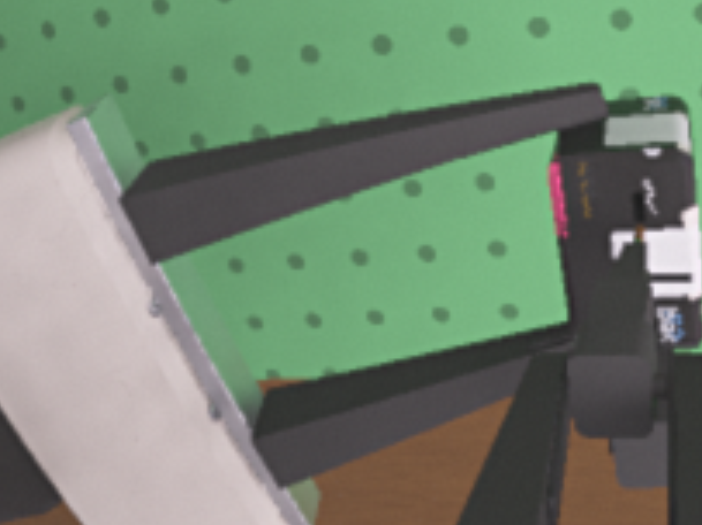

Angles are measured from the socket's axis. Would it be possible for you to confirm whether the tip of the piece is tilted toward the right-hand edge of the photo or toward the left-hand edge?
It is tilted toward the right-hand edge.
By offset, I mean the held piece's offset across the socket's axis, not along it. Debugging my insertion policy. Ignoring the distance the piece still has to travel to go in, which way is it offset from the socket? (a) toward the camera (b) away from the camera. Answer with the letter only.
b
